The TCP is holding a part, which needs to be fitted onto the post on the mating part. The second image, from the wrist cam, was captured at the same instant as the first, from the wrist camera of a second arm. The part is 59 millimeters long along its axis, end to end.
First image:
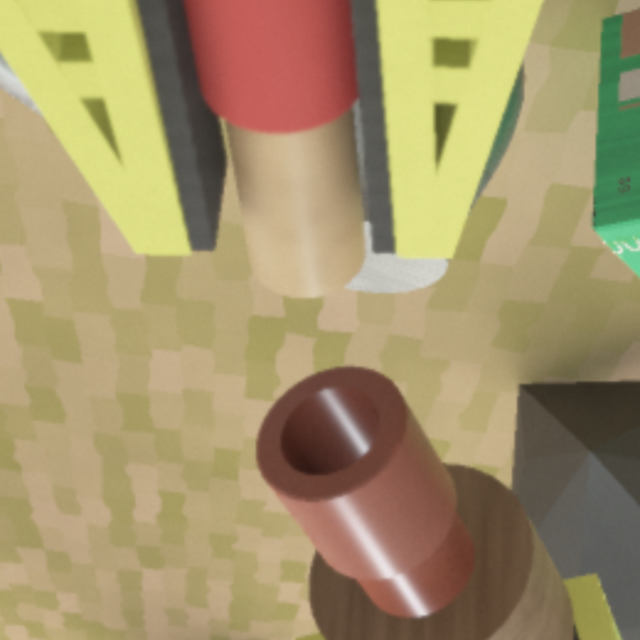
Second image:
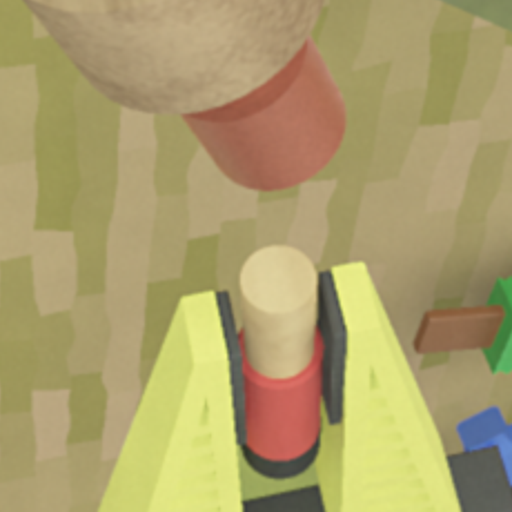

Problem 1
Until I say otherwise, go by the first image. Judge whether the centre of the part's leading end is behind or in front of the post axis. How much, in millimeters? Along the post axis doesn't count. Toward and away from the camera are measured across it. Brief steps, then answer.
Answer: The first image: leading end at (329, 430), post at (308, 252)
The second image: leading end at (278, 127), post at (278, 278)
Let g be the gap along the axis, d the offset away from the first image's camera, and s the offset to the right in the first image
s ≈ -0.2 mm
In the first image it looks 18.2 mm out along the axis: 0.65 g - 0.76 d = 18.2
In the second image it looks 17.3 mm out along the axis: 0.46 g + 0.89 d - 0.01 s = 17.3
Solving: g = 31.6 mm, d = 3.1 mm
Answer: Behind, 3.1 mm
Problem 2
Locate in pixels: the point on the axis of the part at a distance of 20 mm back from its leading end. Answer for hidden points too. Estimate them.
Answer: (394, 527)
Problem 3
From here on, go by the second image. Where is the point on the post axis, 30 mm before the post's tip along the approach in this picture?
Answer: (276, 157)
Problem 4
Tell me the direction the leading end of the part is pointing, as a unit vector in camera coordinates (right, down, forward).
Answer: [0.24, 0.49, 0.84]
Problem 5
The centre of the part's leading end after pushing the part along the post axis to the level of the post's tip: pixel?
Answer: (279, 258)
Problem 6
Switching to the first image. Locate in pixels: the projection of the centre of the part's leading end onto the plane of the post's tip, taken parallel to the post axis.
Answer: (301, 226)
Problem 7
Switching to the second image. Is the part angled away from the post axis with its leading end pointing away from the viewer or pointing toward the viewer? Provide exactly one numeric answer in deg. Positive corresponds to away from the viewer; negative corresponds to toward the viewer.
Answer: +4
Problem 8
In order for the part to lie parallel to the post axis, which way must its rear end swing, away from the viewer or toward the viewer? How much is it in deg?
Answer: Away, 4°
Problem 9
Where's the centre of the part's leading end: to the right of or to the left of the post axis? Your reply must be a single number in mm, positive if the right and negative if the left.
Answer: +0.2
